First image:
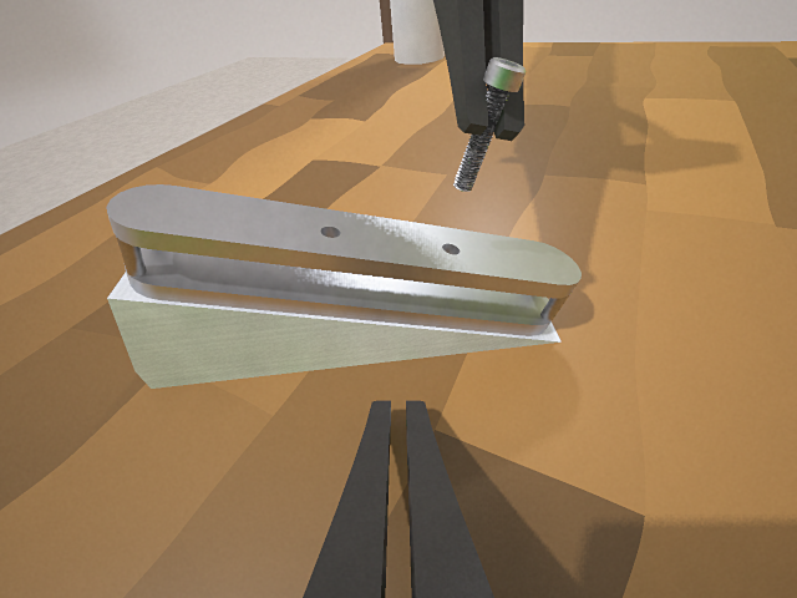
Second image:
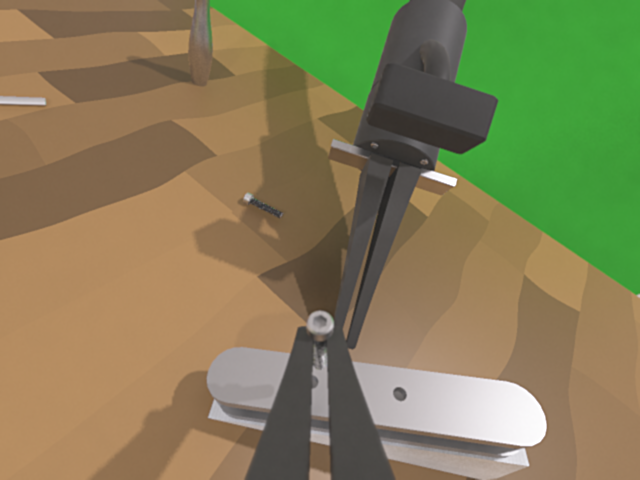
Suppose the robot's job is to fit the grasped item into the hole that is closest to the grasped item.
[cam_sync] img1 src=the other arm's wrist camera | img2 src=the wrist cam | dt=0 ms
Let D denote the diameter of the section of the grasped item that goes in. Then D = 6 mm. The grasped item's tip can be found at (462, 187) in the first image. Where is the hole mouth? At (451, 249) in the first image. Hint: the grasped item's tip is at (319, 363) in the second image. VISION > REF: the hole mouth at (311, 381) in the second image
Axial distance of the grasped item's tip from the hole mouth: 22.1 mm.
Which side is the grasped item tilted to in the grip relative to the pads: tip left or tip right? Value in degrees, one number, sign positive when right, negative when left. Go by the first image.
0

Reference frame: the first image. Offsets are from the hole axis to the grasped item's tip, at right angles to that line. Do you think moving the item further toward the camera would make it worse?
Yes

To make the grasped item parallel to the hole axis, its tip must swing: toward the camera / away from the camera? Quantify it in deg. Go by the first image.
Toward, 1°

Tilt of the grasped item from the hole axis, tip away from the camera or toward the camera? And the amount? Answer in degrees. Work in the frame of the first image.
Away, 1°
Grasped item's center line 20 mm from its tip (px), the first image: (487, 119)
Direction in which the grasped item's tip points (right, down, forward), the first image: [-0.23, 0.71, 0.66]
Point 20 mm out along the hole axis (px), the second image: (311, 364)
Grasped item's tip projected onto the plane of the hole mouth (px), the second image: (319, 383)
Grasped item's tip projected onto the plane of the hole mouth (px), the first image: (441, 247)
